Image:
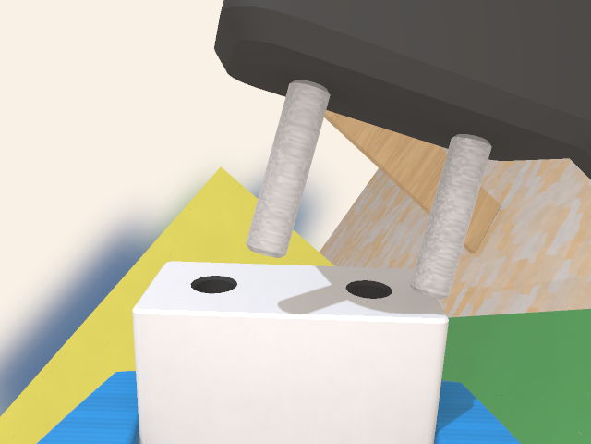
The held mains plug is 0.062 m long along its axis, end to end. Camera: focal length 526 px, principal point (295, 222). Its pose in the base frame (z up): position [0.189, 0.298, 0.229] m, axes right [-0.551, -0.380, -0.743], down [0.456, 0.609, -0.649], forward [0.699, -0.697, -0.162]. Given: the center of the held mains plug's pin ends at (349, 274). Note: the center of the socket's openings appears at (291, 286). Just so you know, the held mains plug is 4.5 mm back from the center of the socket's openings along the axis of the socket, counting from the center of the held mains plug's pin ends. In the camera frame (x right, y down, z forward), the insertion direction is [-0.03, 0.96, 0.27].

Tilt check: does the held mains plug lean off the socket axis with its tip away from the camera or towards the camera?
Towards
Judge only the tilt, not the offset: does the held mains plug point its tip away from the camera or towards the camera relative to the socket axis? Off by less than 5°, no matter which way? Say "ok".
Towards
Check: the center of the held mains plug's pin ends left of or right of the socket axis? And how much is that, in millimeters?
Right, 6.5 mm
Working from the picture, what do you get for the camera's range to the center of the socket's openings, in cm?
6.5 cm
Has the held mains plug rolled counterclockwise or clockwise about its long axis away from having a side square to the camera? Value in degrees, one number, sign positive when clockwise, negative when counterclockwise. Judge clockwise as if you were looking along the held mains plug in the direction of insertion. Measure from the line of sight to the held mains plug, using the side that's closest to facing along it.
-19
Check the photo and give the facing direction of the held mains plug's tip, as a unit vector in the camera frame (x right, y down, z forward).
[-0.27, 0.96, 0.04]
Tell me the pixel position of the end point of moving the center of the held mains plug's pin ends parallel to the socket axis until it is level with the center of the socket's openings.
(346, 313)
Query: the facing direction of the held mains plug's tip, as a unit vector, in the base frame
[0.61, 0.66, -0.43]
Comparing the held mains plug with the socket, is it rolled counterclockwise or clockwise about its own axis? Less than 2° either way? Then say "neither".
Counterclockwise
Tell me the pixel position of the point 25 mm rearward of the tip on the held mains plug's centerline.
(412, 47)
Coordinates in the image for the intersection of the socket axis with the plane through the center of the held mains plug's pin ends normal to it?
(292, 251)
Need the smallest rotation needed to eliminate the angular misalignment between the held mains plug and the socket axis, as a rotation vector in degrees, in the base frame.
[-15, 7, -10]
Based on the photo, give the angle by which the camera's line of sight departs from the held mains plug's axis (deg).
84°
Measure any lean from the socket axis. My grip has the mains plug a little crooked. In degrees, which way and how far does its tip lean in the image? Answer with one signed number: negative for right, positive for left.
13°
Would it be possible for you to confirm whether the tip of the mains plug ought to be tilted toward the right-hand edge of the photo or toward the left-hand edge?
It ought to be tilted toward the right-hand edge.
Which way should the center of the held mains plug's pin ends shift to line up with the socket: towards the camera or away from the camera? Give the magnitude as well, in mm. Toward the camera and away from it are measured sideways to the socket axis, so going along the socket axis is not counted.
Away, 6.6 mm
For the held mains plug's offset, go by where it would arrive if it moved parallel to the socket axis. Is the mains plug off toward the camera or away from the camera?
toward the camera
